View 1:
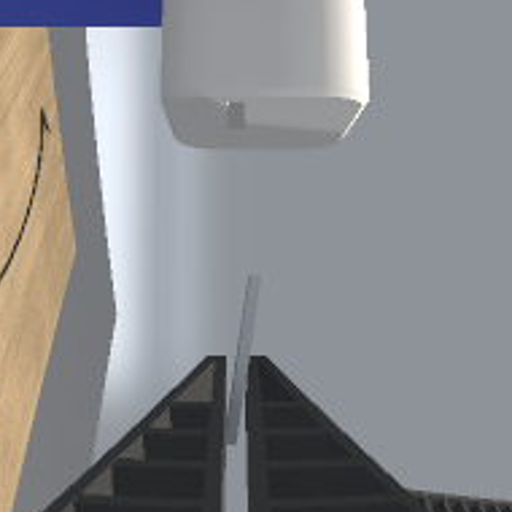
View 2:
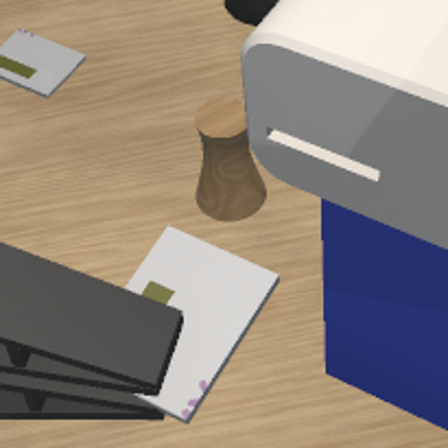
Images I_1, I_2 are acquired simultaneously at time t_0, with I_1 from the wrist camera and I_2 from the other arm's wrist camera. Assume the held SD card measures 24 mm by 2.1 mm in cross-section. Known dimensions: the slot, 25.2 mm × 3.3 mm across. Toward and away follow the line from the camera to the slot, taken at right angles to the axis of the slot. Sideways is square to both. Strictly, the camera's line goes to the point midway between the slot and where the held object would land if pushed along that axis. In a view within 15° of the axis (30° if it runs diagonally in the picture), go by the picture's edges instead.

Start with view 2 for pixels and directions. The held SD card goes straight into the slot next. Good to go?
No. Tilt the held SD card's rear end 3.5° left and 7.6° towards the camera, pivoting on its leading end. Move the held SD card 3.5 mm right and 2.4 mm away from the camera. Then guide it straight in.
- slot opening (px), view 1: [235, 117]
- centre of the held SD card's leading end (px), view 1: [254, 275]
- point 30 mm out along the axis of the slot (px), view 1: [235, 262]
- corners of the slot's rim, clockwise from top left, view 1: [226, 102], [244, 102], [243, 129], [228, 129]
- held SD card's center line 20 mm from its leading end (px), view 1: [239, 374]
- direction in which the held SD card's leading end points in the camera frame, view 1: [0.15, -0.95, 0.29]
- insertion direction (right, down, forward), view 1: [0.00, -0.96, 0.29]
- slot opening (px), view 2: [321, 153]
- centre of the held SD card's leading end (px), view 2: [223, 251]
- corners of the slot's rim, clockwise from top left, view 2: [266, 126], [378, 170], [378, 182], [267, 137]
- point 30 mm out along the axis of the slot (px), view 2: [242, 258]
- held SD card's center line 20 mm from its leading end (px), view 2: [165, 338]
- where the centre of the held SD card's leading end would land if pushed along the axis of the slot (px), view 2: [311, 137]
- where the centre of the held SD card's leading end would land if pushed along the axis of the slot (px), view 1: [253, 114]
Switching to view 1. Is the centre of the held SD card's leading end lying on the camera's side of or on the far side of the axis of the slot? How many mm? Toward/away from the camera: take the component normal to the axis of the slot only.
2.1 mm to the camera's side
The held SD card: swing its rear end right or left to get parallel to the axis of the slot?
right
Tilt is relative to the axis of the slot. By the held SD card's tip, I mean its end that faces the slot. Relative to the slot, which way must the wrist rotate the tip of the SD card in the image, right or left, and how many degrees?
Left, 8.4 degrees
